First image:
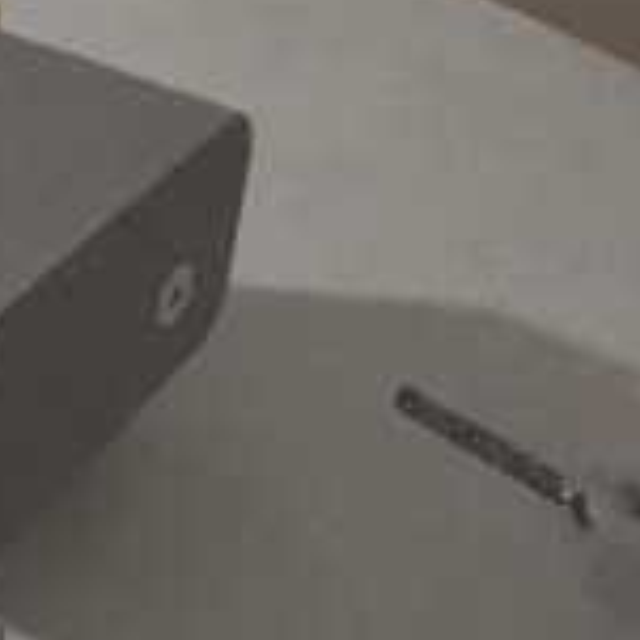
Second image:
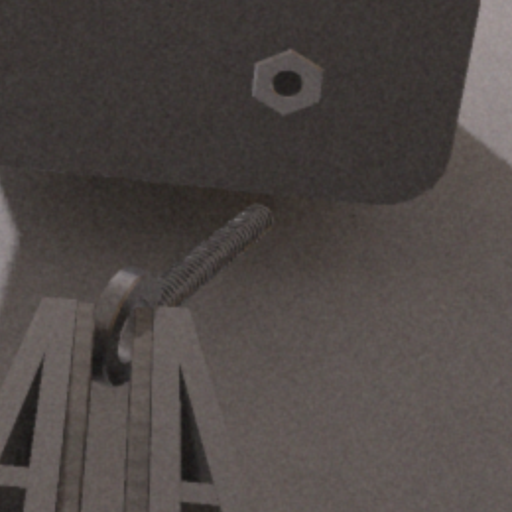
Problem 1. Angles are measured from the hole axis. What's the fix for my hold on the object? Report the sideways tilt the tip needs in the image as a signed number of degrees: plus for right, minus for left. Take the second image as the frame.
-22°

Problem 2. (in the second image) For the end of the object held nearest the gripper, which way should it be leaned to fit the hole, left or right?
right

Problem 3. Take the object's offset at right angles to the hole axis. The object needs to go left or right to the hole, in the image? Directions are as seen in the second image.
Right

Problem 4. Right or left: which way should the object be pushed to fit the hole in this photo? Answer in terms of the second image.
It should be pushed to the right.

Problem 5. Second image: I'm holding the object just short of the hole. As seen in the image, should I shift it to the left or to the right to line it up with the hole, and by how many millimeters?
To the right, 3.2 mm

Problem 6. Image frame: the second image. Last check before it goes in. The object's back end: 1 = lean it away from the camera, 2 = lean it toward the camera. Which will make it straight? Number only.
1

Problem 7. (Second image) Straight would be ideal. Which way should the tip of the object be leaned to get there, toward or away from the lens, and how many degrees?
Toward the lens, 12°

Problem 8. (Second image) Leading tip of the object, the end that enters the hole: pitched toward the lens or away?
Away

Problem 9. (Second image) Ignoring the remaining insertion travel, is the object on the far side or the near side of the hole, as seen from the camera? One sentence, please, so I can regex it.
It is on the near side.
